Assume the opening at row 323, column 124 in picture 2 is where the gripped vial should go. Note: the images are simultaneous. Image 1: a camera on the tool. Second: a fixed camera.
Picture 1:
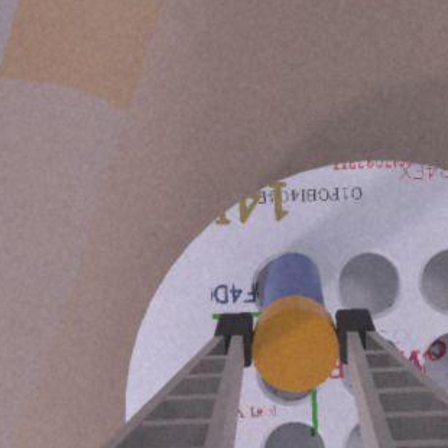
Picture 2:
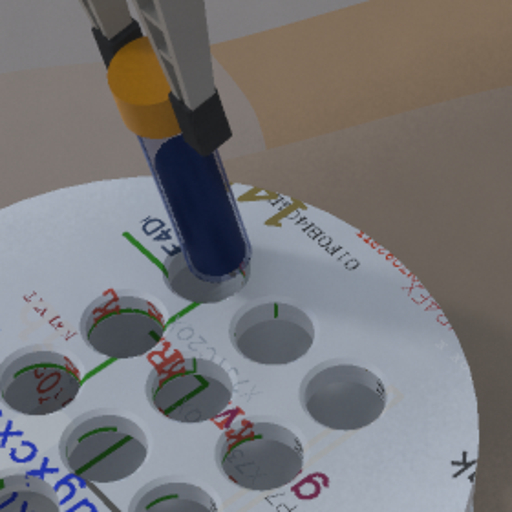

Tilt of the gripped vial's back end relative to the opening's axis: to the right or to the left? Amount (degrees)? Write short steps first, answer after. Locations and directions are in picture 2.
Tip at x=220, y=256
50 mm back along its center line: x=167, y=116
If it were straight, that would be at x=208, y=91
The difference has a component of 42.9 px to the left
At about 5.1 px/mm, that's 42.9 / 5.1 = 8.4 mm
Its back end leans asin(8.4 / 50) = 10° that way, so its tip points to the right
Answer: Left, 10°

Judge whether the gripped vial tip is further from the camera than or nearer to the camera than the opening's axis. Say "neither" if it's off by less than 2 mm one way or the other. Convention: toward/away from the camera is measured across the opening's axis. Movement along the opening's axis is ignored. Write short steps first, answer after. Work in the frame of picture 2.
Tip at x=220, y=256, opening at x=124, y=323
Gap along the axis ≈ 3.7 mm
Pushed straight in, it lands at x=220, y=268
Its miss has a component of 45.9 px further from the camera
Scale that way ≈ 3.62 px/mm
Offset = 45.9 / 3.62 = 12.7 mm
Answer: Further

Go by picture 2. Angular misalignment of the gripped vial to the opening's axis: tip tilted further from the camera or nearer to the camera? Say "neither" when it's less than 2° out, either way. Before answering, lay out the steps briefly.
Tip at x=220, y=256
50 mm back along its center line: x=167, y=116
If it were straight, that would be at x=208, y=91
The difference has a component of 18.0 px nearer to the camera
At about 3.64 px/mm, that's 18.0 / 3.64 = 4.9 mm
Its back end leans asin(4.9 / 50) = 6° that way, so its tip points further from the camera
Answer: Further

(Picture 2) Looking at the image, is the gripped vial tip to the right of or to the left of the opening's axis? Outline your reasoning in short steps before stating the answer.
Tip at x=220, y=256, opening at x=124, y=323
Gap along the axis ≈ 3.7 mm
Pushed straight in, it lands at x=220, y=268
Its miss has a component of 101.0 px to the right
Scale that way ≈ 4.72 px/mm
Offset = 101.0 / 4.72 = 21.4 mm
Answer: Right
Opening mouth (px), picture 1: x=290, y=371
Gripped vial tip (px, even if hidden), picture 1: x=293, y=278
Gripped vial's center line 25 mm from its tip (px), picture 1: x=293, y=301
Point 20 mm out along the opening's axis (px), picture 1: x=291, y=381
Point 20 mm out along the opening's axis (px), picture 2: x=117, y=261
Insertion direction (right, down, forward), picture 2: [0.05, 0.66, 0.75]
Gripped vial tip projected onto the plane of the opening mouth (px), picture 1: x=292, y=278
